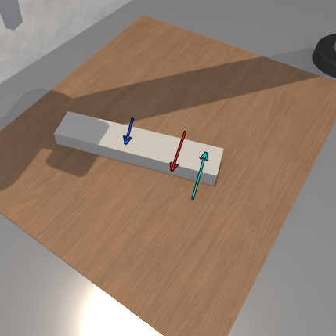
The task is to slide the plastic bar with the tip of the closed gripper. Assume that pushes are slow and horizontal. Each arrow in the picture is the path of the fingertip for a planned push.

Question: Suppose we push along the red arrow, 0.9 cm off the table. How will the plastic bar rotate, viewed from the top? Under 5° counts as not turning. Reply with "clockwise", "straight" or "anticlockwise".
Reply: clockwise
